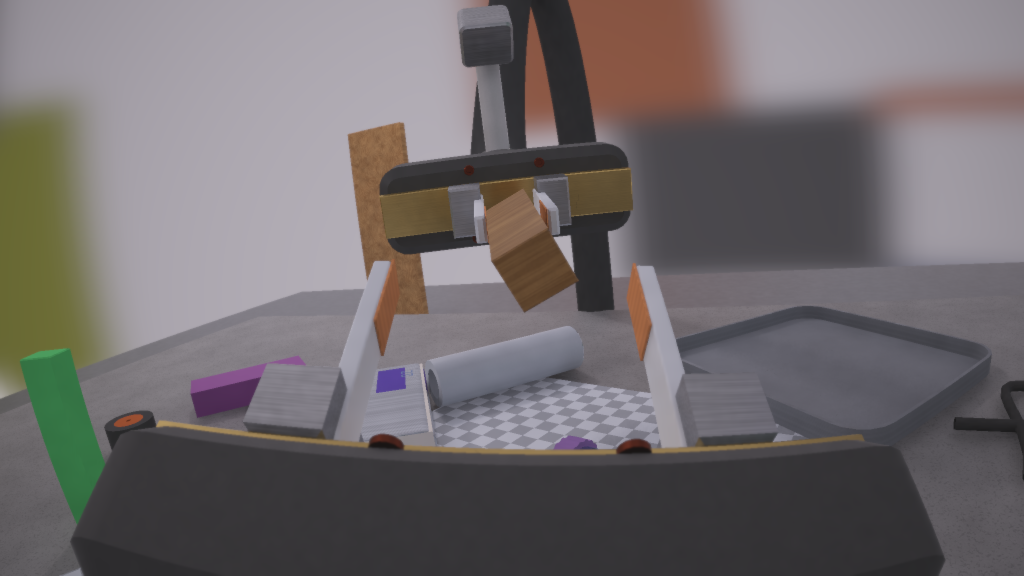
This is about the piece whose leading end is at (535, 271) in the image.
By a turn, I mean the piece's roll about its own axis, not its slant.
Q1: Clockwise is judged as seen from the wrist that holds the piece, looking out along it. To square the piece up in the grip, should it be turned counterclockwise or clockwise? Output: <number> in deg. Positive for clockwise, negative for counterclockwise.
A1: -25
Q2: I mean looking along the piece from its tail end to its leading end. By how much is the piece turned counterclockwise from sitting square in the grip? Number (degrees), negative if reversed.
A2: -25
